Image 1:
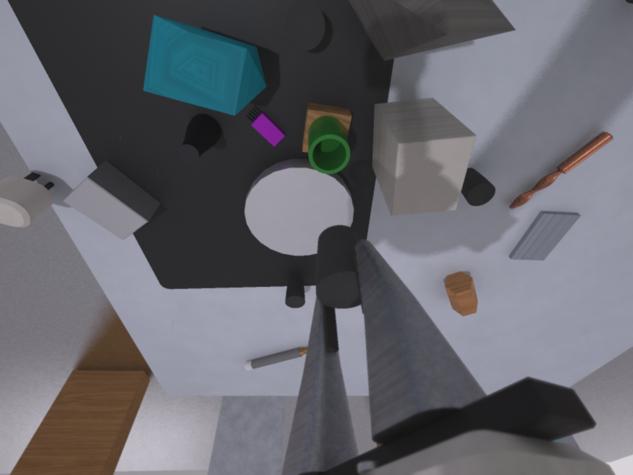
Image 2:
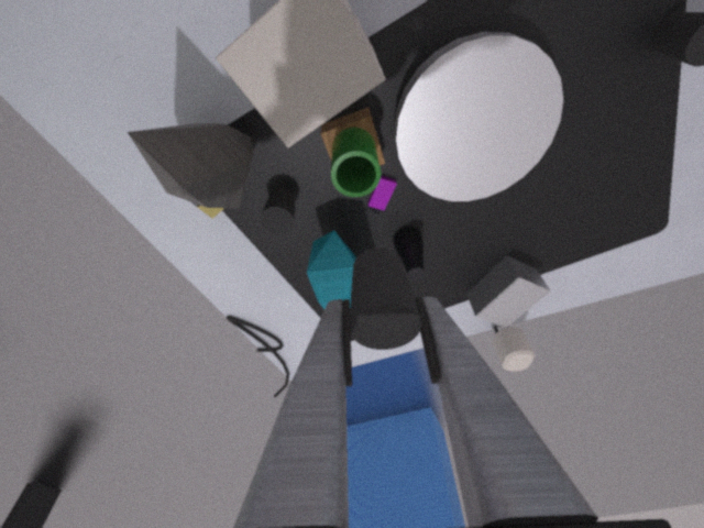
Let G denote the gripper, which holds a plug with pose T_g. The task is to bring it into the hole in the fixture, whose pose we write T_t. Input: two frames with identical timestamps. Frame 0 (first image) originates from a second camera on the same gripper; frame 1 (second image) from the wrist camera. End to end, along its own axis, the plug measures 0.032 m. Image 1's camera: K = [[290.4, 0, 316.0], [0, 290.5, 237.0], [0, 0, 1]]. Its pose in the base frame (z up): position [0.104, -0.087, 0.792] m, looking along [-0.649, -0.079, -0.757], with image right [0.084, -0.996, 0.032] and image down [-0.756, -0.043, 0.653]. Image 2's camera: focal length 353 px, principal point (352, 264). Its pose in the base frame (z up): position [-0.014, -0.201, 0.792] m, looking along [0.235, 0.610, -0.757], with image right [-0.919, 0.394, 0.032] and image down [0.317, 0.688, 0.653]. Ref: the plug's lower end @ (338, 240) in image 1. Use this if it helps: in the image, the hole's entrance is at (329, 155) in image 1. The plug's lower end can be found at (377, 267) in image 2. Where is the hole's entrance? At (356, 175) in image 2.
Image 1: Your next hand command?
Move the plug 2 mm right and 5 mm closer to the camera. Then guide it straight in.
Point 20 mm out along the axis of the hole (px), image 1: (331, 168)
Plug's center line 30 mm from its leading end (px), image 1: (344, 288)
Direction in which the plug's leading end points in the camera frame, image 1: [-0.03, -0.65, 0.76]
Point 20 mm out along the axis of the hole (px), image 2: (357, 192)
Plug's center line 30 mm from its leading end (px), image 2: (385, 324)
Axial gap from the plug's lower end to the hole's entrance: 85 mm
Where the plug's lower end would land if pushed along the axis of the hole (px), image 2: (365, 172)
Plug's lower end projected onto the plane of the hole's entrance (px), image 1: (327, 162)
